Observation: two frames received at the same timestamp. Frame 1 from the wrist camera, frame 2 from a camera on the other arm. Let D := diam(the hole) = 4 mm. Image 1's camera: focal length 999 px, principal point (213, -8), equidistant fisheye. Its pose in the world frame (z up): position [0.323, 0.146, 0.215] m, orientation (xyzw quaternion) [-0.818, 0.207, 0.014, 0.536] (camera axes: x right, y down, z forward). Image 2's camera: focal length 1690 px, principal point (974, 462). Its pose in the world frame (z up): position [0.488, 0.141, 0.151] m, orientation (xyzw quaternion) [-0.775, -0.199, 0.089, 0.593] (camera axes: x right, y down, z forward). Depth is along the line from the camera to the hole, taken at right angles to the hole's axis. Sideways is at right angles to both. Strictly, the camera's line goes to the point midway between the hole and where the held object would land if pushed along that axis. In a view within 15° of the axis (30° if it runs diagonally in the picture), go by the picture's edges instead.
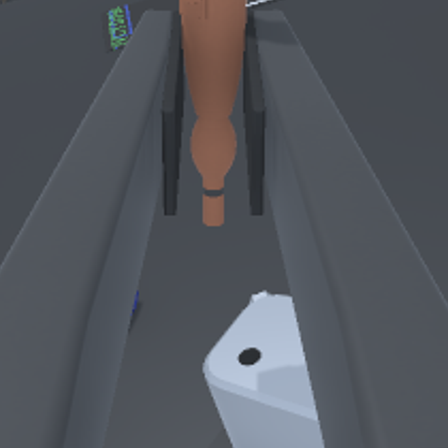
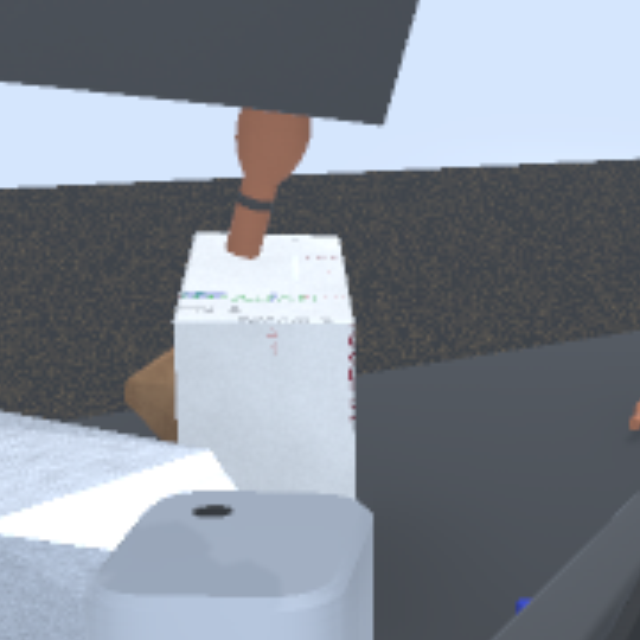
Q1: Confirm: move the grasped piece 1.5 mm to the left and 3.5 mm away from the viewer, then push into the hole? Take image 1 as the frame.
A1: No. That move goes the wrong way. Swing the grasped piece's tail end 16° to the left and 6° toward the viewer, pivoting on its tip. Shift the grasped piece 1.5 mm to the left and 3.5 mm toward the viewer. Then push it straight in.
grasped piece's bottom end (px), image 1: (213, 221)
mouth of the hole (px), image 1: (249, 356)
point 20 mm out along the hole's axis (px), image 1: (223, 278)
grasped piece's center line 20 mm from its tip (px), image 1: (213, 111)
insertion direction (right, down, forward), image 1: [0.25, 0.87, 0.43]
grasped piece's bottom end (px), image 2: (242, 252)
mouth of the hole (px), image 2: (212, 511)
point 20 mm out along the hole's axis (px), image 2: (207, 338)
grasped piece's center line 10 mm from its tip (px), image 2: (264, 167)
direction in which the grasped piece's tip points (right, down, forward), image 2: [-0.37, 0.87, 0.32]
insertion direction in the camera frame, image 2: [-0.10, 0.95, 0.28]
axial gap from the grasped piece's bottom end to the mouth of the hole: 29.5 mm
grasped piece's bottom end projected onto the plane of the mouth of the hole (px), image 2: (248, 508)
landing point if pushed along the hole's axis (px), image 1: (253, 341)
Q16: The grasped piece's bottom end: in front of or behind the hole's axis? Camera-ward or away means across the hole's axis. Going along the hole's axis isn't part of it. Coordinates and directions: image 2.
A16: behind
